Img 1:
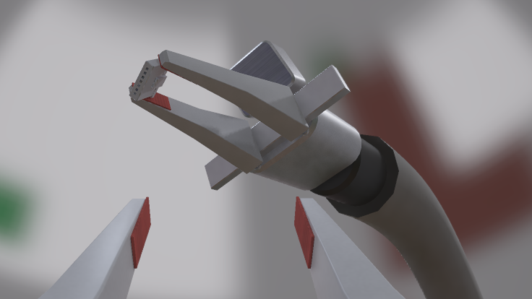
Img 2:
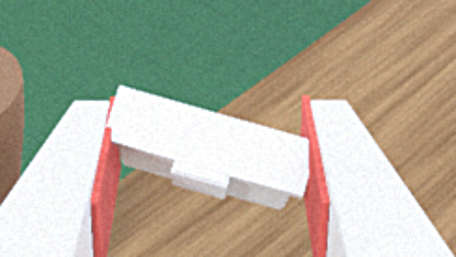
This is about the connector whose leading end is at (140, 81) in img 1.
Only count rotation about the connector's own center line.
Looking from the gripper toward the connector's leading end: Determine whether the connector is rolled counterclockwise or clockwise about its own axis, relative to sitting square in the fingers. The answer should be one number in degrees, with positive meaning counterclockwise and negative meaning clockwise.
-16.2
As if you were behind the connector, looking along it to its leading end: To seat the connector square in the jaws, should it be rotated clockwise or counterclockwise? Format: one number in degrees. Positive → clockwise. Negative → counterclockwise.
-16.2
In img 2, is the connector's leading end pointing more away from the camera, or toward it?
Away
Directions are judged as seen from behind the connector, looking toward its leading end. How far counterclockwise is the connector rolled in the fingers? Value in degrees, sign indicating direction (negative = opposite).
-16.2
